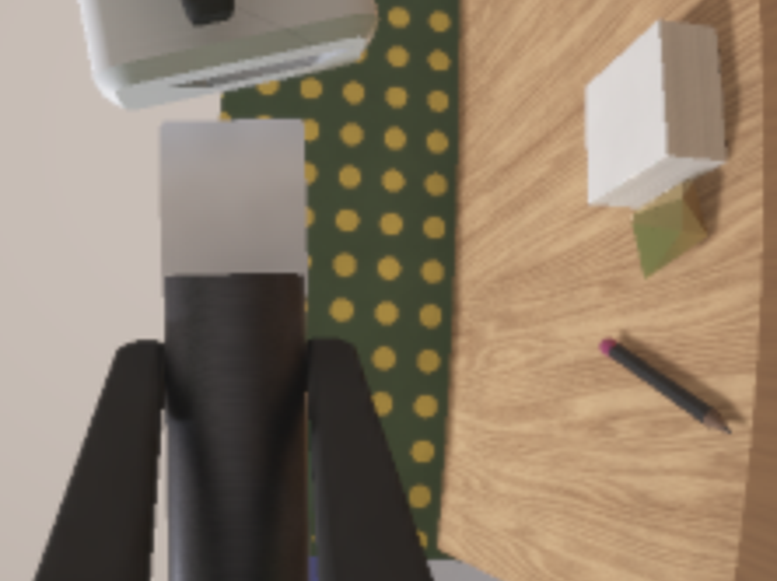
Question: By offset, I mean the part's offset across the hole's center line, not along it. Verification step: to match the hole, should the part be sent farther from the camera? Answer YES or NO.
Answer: NO

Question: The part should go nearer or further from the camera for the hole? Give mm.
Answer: Nearer, 15.9 mm.

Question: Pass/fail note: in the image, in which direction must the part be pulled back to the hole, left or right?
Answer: Right

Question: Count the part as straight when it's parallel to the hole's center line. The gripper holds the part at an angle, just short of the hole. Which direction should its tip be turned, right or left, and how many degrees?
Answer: Left, 11 degrees
